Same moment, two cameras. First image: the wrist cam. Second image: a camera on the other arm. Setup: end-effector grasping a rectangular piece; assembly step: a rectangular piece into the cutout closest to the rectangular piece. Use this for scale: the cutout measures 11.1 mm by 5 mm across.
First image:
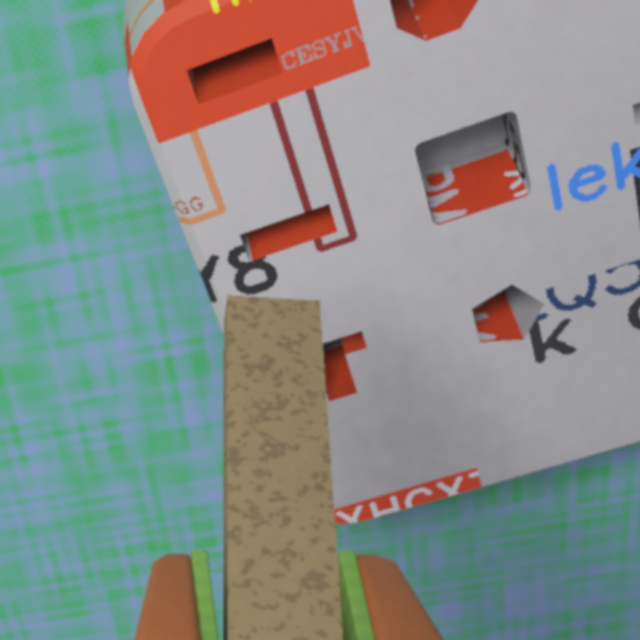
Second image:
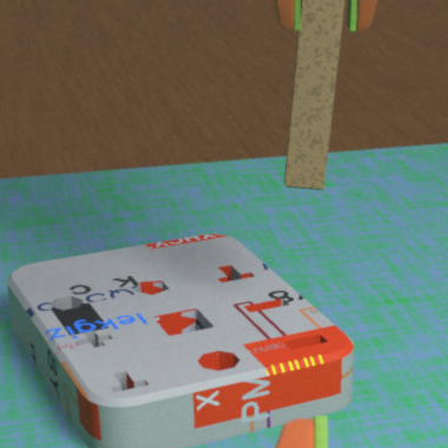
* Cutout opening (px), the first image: [234, 71]
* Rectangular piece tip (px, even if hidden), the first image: [271, 309]
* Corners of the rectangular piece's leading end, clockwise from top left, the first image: [231, 296], [313, 301], [310, 321], [228, 316]
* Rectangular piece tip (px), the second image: [303, 186]
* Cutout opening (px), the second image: [305, 341]
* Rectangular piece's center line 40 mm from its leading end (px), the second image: [320, 24]
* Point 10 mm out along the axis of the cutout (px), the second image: [306, 307]
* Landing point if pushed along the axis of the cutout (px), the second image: [302, 329]
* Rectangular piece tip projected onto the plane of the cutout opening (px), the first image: [232, 124]

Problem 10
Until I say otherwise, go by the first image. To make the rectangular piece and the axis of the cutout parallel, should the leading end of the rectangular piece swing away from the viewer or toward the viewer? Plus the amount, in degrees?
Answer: Away, 1°

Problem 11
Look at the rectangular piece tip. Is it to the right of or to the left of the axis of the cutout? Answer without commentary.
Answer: Left

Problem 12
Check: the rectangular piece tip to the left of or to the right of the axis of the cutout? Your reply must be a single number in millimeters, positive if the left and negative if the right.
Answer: 1.6

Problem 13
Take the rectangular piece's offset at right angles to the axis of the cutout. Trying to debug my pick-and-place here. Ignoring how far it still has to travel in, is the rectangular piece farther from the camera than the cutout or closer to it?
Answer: Farther

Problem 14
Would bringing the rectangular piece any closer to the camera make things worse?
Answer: No

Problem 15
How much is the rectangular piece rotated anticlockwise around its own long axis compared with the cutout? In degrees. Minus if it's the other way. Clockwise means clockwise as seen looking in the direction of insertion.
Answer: -23

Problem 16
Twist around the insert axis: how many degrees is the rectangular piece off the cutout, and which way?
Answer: 23°, clockwise

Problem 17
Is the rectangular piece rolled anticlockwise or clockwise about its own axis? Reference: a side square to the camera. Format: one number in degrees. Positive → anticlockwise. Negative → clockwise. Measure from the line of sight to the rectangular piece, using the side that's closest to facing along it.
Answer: -8

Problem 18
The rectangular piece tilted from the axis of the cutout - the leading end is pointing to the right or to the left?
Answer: Right

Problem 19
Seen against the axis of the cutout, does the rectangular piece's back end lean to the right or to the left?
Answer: Left
